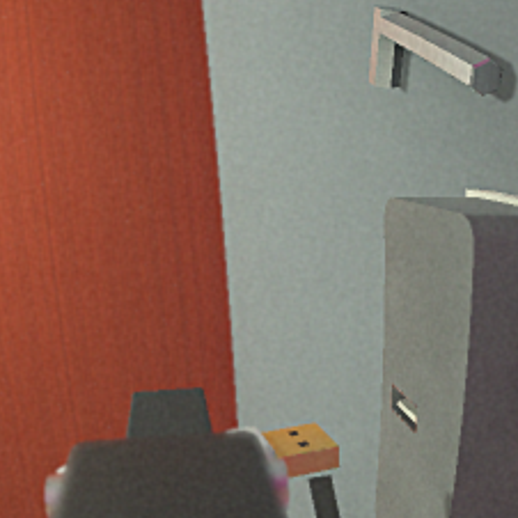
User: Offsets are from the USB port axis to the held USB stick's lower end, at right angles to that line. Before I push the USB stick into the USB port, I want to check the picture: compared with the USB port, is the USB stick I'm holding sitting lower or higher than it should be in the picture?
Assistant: lower
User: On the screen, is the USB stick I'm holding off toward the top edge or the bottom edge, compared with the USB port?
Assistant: bottom
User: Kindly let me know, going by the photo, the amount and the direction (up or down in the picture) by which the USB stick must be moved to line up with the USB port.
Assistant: Up, 5.1 mm
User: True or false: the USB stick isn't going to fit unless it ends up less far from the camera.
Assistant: False
